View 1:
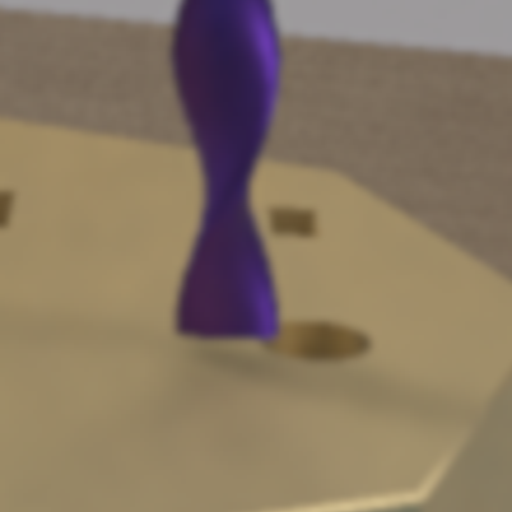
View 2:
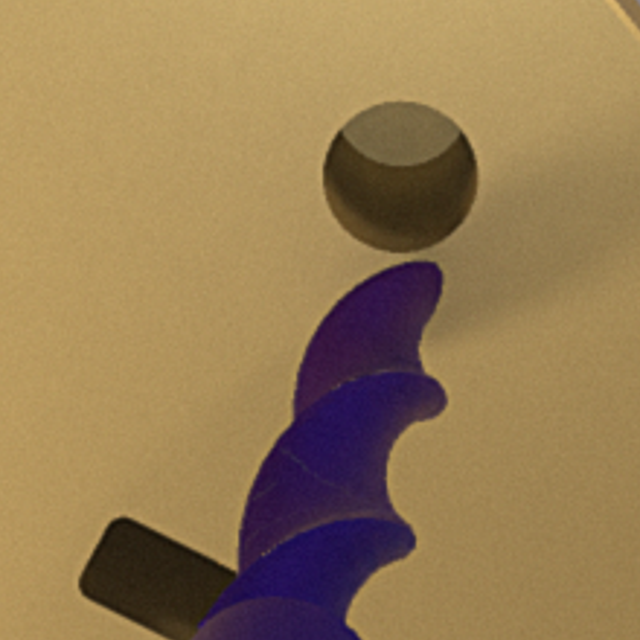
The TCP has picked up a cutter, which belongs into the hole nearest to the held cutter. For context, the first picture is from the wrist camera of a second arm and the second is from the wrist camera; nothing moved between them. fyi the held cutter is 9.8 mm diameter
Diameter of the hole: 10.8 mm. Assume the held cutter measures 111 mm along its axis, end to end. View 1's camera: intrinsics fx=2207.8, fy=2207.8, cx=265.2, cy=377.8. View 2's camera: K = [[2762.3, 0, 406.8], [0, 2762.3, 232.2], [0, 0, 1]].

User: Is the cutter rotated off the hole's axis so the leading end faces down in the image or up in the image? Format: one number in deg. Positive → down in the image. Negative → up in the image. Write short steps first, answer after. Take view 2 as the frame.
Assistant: Leading end at [394, 316]
50 mm back along its center line: [309, 594]
If it were straight, that would be at [390, 578]
The difference has a component of 17.5 px down in the image
At about 18.21 px/mm, that's 17.5 / 18.21 = 1.0 mm
Its rear end leans asin(1.0 / 50) = 1° that way, so its leading end points up in the image
Final answer: -1
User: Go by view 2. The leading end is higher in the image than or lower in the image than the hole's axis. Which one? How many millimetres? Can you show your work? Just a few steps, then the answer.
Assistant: Leading end at [394, 316], hole at [400, 177]
Gap along the axis ≈ 1.9 mm
Pushed straight in, it lands at [394, 309]
Its miss has a component of 131.7 px down in the image
Scale that way ≈ 13.98 px/mm
Offset = 131.7 / 13.98 = 9.4 mm
Final answer: Lower, 9.4 mm
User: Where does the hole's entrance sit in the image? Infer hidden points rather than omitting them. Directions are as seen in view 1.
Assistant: [314, 340]
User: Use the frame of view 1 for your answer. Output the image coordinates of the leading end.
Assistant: [227, 333]
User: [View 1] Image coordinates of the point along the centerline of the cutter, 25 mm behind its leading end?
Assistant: [225, 62]
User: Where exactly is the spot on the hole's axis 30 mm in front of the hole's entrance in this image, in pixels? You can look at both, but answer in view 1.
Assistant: [337, 25]
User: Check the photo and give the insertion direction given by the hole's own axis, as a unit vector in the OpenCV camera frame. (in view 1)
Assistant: [-0.06, 0.93, 0.37]
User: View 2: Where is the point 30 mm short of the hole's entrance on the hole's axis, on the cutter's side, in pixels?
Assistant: [399, 291]
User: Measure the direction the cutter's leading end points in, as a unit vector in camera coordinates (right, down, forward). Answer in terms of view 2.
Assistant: [0.08, -0.26, 0.96]
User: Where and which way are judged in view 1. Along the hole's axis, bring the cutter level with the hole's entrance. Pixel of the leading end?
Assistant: [226, 352]
